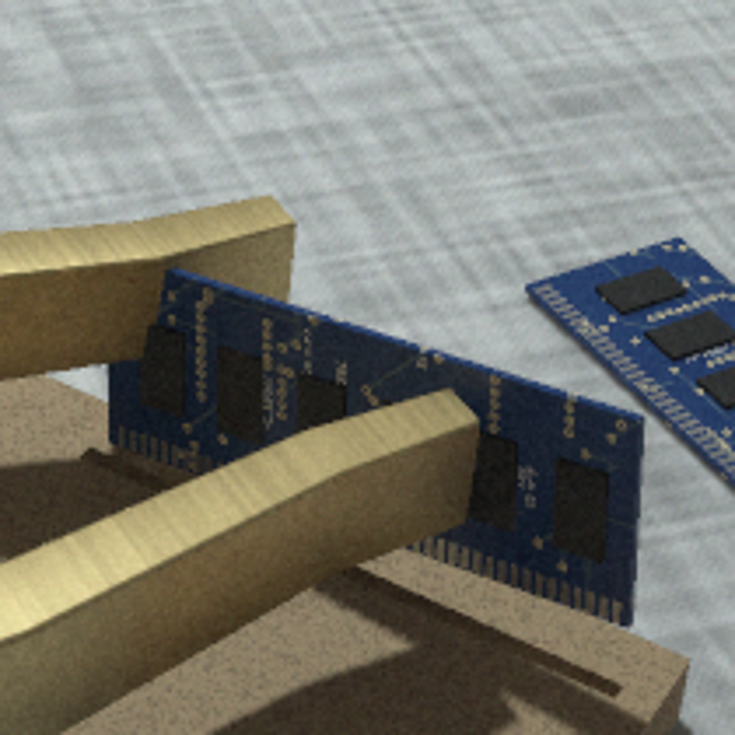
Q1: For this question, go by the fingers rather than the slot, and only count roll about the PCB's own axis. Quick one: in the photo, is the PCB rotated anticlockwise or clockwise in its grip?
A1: It's rotated anticlockwise in its grip.
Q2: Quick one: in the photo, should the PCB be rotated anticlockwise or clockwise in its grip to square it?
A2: It should be rotated clockwise in its grip.
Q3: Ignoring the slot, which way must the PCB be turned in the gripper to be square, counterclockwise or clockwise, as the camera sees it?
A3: It must be turned clockwise in the gripper.
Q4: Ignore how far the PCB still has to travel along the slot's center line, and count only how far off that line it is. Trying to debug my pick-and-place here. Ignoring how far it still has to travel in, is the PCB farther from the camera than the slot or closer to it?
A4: Farther
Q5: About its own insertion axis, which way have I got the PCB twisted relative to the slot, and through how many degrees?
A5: Clockwise, through 3 degrees.
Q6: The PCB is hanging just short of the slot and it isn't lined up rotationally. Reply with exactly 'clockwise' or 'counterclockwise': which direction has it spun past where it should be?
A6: clockwise
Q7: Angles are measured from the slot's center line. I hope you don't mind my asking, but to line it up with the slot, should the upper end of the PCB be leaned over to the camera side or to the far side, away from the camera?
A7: Camera side
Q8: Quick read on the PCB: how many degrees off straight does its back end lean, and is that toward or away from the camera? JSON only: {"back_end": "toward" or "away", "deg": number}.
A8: {"back_end": "away", "deg": 7}
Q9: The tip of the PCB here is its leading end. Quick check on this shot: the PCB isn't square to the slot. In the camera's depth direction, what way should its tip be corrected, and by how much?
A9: Away from the camera, 7°
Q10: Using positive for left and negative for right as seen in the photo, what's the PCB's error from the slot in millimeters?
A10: -1.9 mm
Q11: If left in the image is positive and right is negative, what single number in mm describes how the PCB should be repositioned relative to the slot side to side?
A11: +1.9 mm
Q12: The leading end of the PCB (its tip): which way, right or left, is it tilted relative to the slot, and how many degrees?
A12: Right, 5°
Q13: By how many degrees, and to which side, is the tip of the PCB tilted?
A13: 5° to the right
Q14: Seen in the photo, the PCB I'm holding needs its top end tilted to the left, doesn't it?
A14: No
